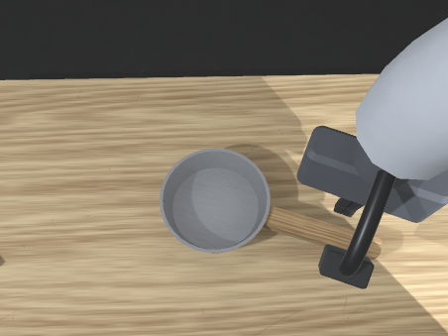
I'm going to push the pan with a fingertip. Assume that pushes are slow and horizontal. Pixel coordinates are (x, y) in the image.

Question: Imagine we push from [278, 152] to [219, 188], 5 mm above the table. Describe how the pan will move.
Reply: It slides, and turns counterclockwise by about 30° (seen from above).
